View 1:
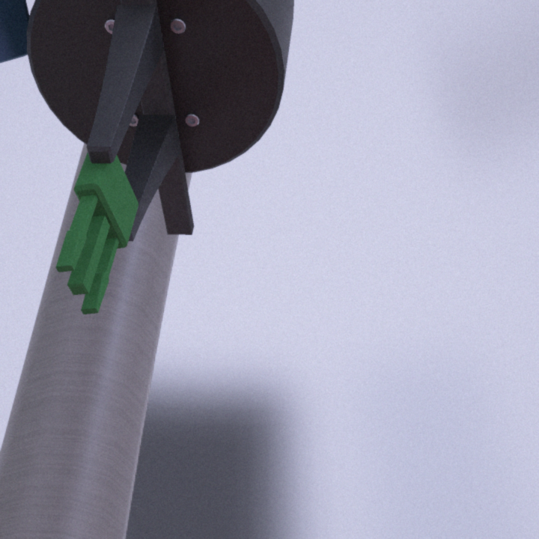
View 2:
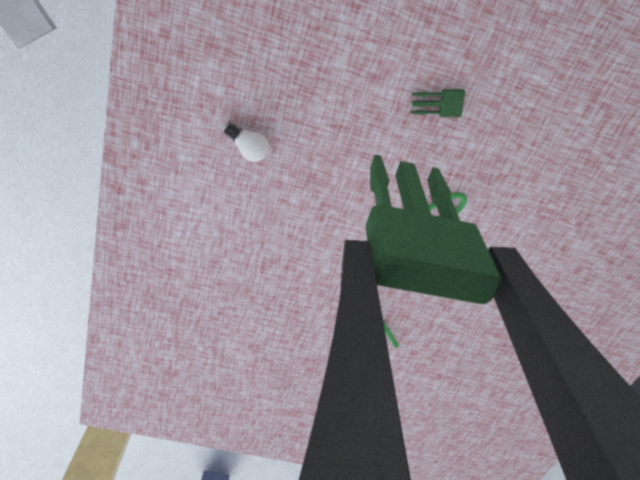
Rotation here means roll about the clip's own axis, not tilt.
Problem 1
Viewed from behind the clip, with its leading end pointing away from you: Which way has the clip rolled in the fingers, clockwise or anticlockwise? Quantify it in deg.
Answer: clockwise, 9°
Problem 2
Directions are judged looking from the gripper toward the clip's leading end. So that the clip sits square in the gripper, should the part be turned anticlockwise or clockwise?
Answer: anticlockwise
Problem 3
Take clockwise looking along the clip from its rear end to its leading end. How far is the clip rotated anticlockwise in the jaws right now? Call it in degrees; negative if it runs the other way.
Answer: -9
